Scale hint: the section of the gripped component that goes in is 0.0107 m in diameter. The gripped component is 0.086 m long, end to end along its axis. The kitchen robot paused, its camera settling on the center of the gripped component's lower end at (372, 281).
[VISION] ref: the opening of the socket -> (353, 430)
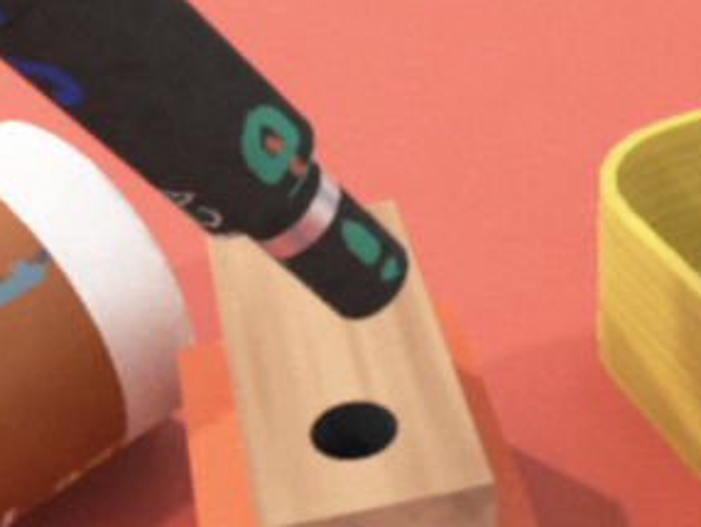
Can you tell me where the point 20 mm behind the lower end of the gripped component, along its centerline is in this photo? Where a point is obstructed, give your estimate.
(254, 174)
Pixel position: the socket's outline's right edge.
(398, 423)
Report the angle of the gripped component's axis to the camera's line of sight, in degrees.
53.2 degrees
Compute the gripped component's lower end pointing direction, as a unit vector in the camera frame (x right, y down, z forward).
[0.55, 0.44, 0.71]
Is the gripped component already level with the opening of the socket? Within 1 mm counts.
No
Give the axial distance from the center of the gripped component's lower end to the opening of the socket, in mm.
21.3 mm
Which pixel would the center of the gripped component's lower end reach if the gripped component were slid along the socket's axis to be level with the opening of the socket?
(390, 423)
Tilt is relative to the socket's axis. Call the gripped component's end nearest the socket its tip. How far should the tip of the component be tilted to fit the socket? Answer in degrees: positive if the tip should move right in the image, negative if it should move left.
-31.5°
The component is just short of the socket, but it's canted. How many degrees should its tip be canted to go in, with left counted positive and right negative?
+31.5°
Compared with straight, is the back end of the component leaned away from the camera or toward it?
Toward the camera
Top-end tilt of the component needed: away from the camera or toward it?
The top end needs tilting 8.3° away from the camera.
